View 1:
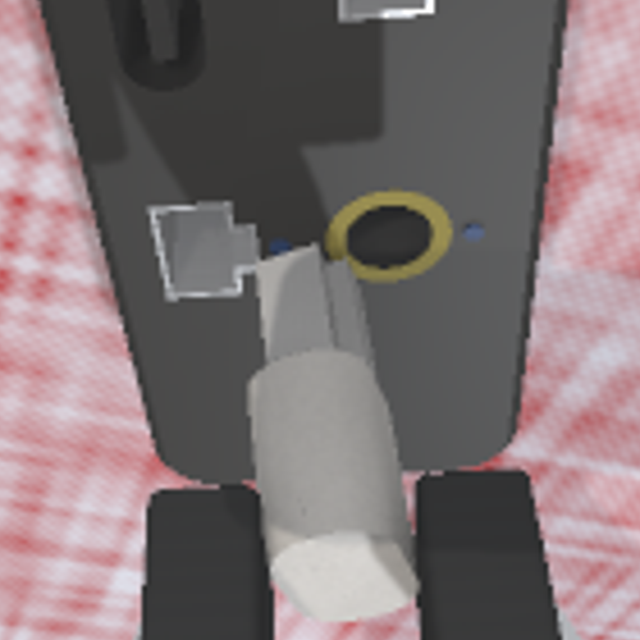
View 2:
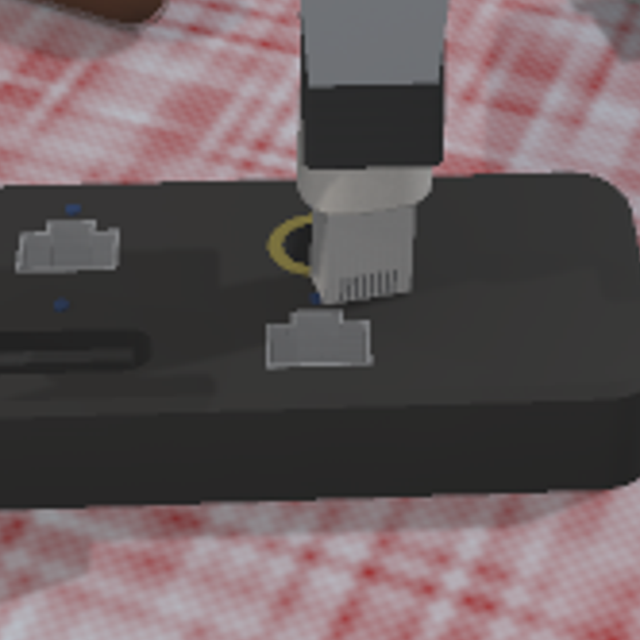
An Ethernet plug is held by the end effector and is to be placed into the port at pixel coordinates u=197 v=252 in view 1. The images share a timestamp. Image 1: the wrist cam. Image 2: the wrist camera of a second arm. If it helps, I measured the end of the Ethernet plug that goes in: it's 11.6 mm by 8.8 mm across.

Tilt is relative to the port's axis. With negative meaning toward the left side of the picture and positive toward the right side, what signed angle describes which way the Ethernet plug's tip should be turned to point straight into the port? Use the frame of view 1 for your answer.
+4°
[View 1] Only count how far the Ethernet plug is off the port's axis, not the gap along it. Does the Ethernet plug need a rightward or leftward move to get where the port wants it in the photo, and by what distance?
Leftward, 10.9 mm
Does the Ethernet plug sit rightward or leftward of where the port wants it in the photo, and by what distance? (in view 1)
Rightward, 10.9 mm
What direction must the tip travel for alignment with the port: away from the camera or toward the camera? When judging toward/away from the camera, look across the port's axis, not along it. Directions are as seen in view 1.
toward
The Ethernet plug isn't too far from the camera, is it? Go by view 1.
Yes, it is.
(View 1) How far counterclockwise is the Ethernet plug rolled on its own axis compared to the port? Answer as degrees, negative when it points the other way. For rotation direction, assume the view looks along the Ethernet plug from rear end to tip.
15
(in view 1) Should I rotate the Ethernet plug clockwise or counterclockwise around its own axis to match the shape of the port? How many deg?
15° clockwise
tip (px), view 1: x=303, y=286
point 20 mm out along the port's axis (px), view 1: x=193, y=404
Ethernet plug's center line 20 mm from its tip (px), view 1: x=325, y=442
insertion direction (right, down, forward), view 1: [0.00, -0.74, 0.67]
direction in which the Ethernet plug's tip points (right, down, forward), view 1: [-0.07, -0.76, 0.65]
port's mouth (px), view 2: x=318, y=344
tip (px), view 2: x=360, y=284
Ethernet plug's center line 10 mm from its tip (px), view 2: x=362, y=220
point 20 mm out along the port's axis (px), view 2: x=316, y=218
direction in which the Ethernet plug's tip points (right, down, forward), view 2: [-0.05, 0.90, 0.44]
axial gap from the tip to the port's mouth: 0.6 mm
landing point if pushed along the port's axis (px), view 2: x=360, y=288
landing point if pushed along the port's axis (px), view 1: x=303, y=282
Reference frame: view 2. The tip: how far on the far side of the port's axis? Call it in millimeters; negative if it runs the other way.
10.6
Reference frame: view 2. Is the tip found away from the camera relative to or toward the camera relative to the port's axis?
away
